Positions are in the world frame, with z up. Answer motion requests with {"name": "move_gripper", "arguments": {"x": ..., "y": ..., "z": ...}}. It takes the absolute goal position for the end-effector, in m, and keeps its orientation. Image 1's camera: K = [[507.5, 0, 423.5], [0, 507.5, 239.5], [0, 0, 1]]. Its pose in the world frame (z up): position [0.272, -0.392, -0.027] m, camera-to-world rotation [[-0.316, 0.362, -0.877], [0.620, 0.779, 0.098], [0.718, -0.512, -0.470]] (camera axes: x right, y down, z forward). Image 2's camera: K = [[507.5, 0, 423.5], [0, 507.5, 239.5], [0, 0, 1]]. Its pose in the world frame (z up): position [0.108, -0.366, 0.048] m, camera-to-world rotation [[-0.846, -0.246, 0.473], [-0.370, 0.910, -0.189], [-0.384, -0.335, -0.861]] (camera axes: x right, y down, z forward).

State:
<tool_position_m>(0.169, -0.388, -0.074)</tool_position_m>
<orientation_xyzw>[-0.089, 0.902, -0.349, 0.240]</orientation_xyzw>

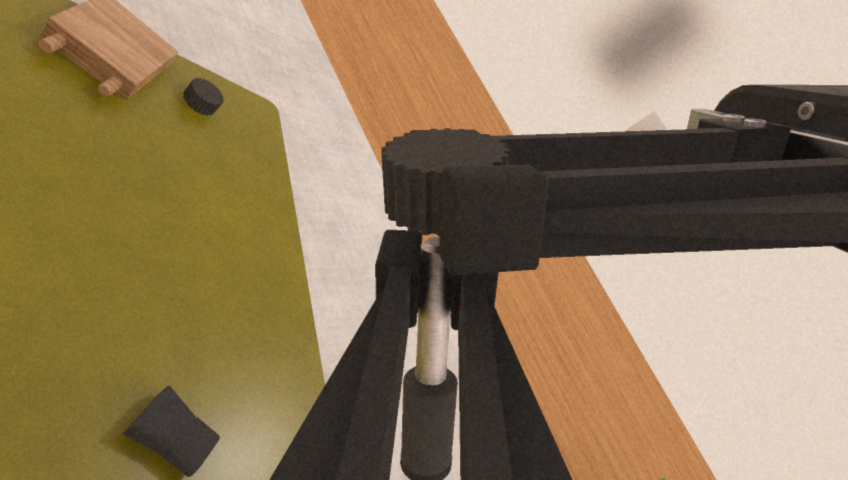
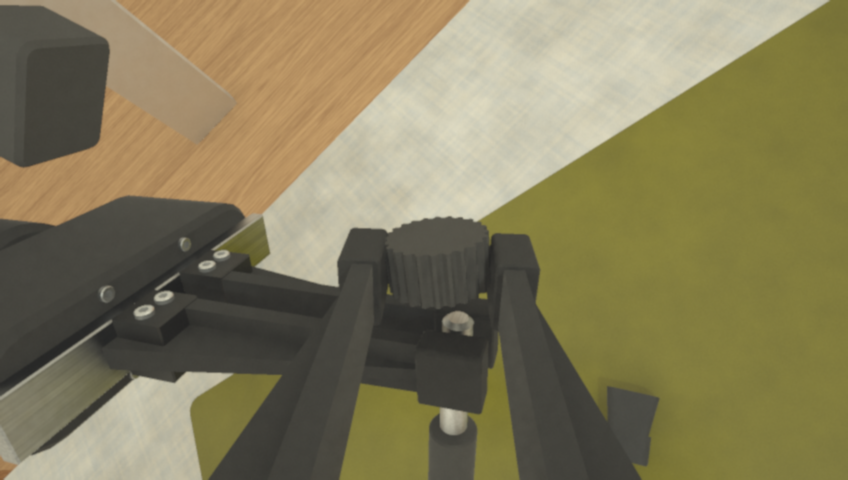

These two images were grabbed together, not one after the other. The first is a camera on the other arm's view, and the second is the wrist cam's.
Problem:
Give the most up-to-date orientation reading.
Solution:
[-0.089, 0.902, -0.349, 0.240]
